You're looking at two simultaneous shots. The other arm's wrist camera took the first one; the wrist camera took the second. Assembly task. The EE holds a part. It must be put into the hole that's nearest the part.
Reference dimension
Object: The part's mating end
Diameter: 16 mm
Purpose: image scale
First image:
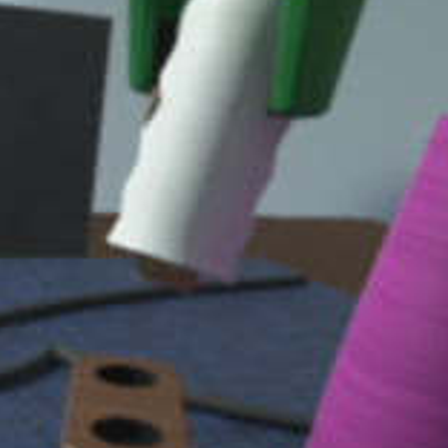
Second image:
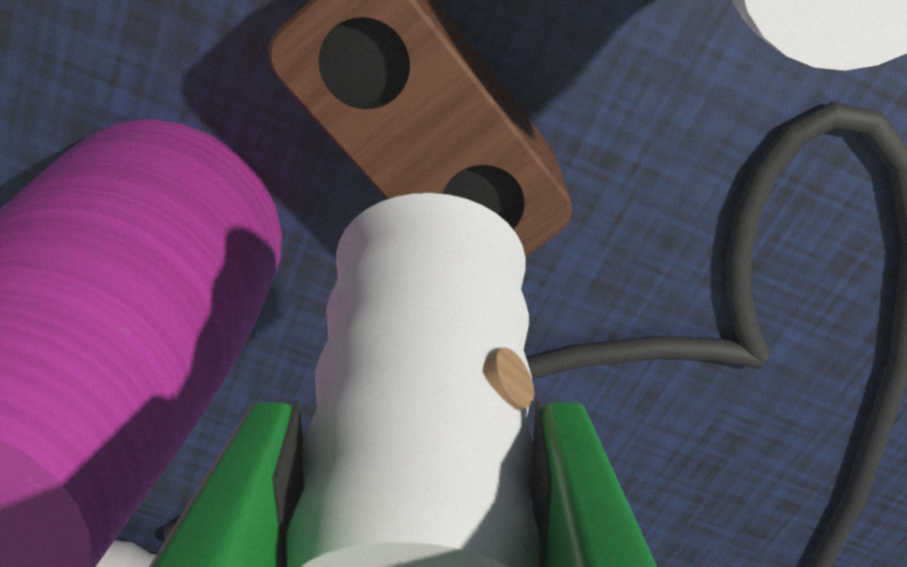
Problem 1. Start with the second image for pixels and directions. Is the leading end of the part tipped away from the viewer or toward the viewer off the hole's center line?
toward

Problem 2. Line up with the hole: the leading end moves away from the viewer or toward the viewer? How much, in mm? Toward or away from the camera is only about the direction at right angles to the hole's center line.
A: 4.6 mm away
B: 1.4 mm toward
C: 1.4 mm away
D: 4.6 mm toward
A

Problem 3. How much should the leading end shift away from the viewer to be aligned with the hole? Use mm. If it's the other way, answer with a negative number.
4.6
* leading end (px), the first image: [162, 285]
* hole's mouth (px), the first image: [126, 376]
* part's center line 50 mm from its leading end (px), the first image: [233, 79]
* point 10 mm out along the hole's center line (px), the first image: [131, 342]
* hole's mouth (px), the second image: [482, 204]
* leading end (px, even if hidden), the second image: [432, 244]
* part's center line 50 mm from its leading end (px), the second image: [417, 488]
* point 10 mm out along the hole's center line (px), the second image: [484, 223]
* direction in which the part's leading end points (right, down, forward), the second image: [0.02, -0.72, 0.70]
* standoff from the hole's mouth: 29.0 mm
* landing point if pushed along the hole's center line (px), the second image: [435, 185]
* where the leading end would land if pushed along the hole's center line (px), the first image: [145, 391]
